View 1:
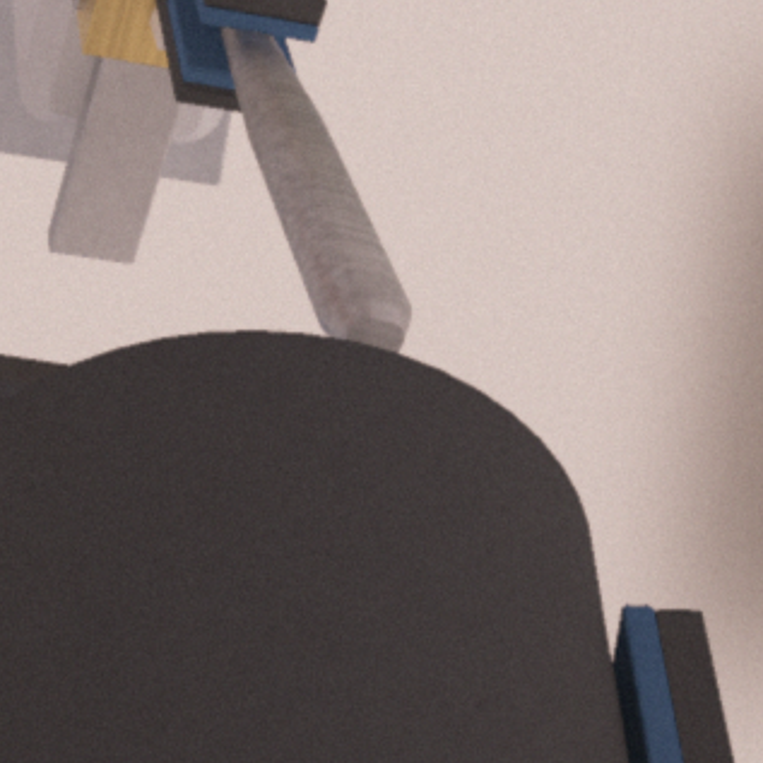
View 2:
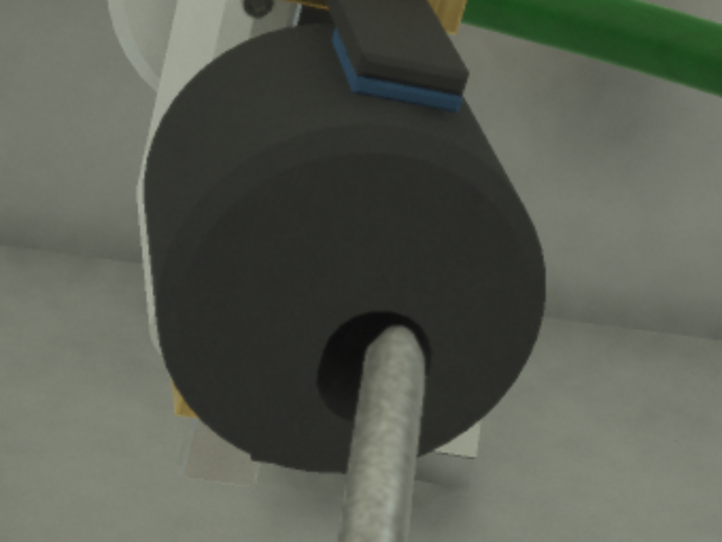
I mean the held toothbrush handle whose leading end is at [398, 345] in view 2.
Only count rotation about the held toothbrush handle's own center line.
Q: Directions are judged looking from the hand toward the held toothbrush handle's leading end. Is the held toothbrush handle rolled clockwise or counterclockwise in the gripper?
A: Counterclockwise
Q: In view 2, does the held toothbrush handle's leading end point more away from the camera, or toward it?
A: Away
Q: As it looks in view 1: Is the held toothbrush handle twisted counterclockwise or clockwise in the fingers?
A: Clockwise
